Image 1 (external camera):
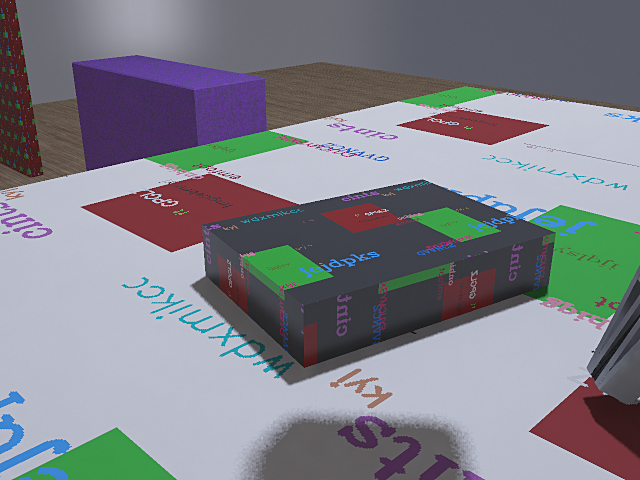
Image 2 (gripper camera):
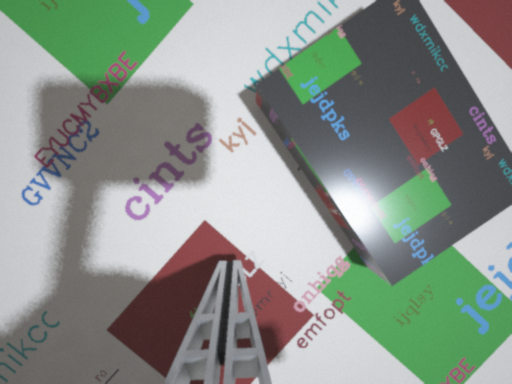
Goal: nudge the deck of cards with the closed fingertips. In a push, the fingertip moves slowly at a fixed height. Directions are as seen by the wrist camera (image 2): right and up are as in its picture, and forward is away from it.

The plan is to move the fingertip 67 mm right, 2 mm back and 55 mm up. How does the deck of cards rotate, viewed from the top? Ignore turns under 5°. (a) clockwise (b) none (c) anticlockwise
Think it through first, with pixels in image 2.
The push goes from (230, 267) to (380, 144).
In image 2, it goes mostly right.
The center of mass is at (384, 142). Projected to the push's height, it's at (378, 144).
The push's line passes through the center of mass.
Pushing right, through the center of mass, slides it with almost no turn.
Answer: b
